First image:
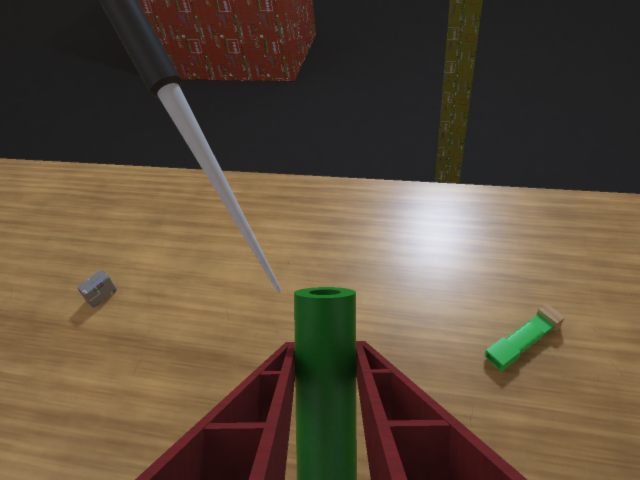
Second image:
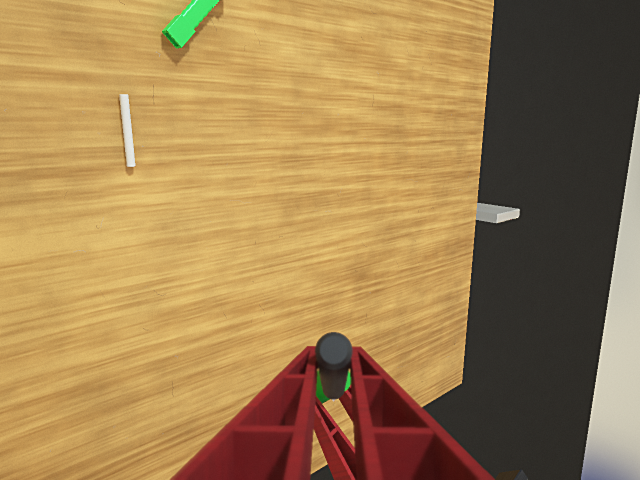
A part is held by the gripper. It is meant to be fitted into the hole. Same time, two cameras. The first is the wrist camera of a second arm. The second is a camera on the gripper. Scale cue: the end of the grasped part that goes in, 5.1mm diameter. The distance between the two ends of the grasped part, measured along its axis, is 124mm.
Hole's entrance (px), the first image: (324, 292)
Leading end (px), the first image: (279, 291)
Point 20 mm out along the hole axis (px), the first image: (323, 201)
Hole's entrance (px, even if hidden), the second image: (337, 376)
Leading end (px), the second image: (333, 400)
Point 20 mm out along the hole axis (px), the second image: (361, 362)
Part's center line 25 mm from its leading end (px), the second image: (333, 394)
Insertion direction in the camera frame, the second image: [-0.45, 0.49, 0.74]
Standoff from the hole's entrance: 1.4 mm
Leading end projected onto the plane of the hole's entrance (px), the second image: (332, 401)
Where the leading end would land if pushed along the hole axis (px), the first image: (279, 297)
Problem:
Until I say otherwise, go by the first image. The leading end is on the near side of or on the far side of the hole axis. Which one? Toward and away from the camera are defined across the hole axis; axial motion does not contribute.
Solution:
Near side
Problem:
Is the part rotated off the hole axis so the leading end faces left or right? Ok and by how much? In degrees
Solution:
29° right
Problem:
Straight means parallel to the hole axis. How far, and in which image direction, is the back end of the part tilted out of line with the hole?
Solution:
29° to the left
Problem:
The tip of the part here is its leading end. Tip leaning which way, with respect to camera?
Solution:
Toward the camera.
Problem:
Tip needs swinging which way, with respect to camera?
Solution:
Away from the camera.
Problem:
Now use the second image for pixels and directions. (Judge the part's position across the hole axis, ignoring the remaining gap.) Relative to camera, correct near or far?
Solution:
Far
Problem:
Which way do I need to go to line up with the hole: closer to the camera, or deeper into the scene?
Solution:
Deeper into the scene.
